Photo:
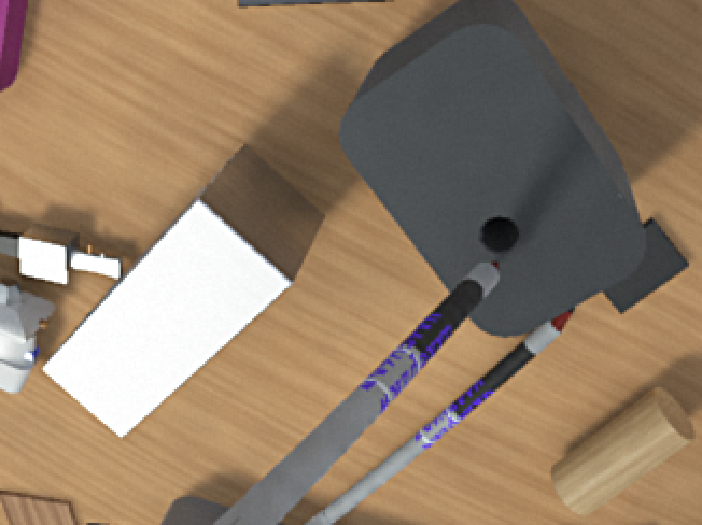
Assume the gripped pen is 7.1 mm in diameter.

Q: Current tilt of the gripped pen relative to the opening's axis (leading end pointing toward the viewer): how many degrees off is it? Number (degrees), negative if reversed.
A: -4
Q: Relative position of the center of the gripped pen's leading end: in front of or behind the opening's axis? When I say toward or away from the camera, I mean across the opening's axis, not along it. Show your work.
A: Leading end at (497, 262), opening at (499, 235)
Gap along the axis ≈ 0.3 mm
Pushed straight in, it lands at (497, 261)
Its miss has a component of 26.7 px away from the viewer
Scale that way ≈ 3.4 px/mm
Offset = 26.7 / 3.4 = 7.9 mm
=> behind
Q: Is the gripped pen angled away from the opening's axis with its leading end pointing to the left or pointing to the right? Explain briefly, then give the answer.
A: Leading end at (497, 262)
50 mm back along its center line: (423, 342)
If it were straight, that would be at (491, 365)
The difference has a component of 69.5 px to the left
At about 4.58 px/mm, that's 69.5 / 4.58 = 15.2 mm
Its rear end leans asin(15.2 / 50) = 18° that way, so its leading end points to the right
=> right
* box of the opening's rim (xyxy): [480, 217, 518, 252]
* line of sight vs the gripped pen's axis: 28 degrees
